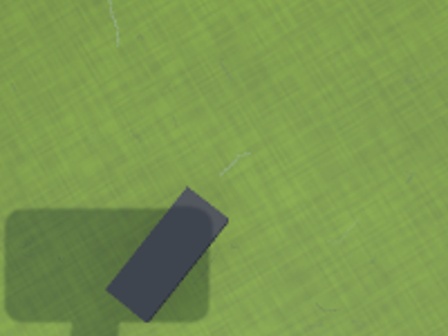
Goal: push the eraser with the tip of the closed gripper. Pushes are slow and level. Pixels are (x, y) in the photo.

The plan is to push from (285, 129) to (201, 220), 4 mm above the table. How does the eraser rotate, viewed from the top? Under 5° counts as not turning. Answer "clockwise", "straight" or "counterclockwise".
straight
